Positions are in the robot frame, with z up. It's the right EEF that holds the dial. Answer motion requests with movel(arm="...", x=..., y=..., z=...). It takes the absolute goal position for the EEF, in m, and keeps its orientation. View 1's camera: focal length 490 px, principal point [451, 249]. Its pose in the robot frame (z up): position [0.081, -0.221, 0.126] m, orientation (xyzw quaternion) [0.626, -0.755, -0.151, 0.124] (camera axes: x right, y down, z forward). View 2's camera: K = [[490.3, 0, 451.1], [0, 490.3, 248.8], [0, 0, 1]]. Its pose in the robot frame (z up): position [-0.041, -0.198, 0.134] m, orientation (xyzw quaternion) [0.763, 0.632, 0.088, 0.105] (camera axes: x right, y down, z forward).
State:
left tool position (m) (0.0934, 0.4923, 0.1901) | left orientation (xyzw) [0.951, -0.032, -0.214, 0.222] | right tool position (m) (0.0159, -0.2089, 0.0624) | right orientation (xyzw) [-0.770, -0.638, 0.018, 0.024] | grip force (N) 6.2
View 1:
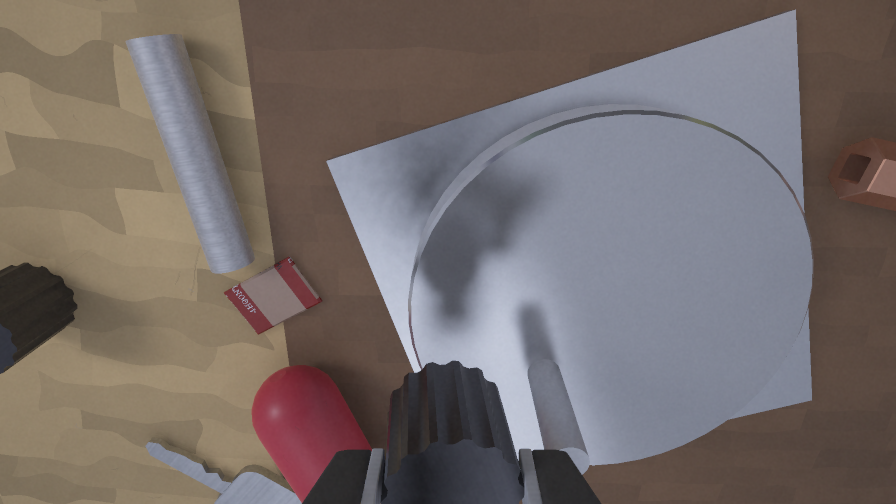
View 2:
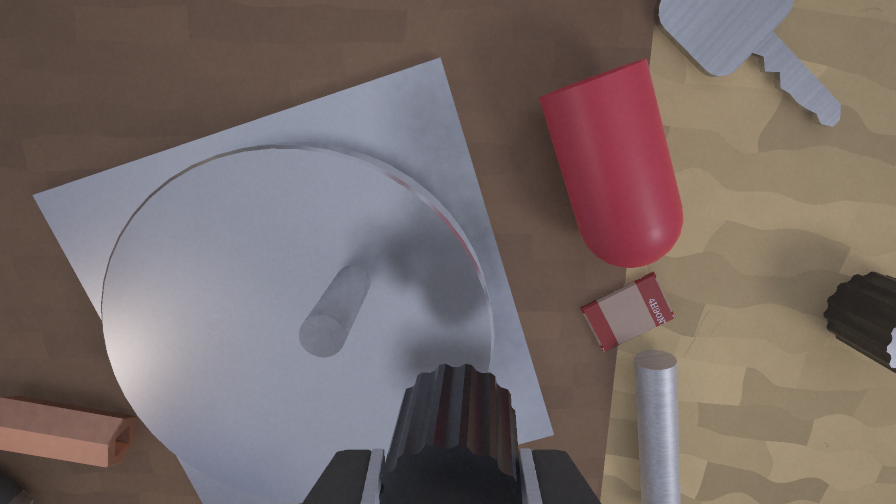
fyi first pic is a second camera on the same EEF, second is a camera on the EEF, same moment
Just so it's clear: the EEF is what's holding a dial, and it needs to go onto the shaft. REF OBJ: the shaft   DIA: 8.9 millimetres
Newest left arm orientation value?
[0.951, -0.032, -0.214, 0.222]

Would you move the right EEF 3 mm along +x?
movel(arm="right", x=0.0189, y=-0.2089, z=0.0624)

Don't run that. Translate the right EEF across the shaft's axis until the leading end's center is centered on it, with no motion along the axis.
movel(arm="right", x=-0.0043, y=-0.2317, z=0.0624)
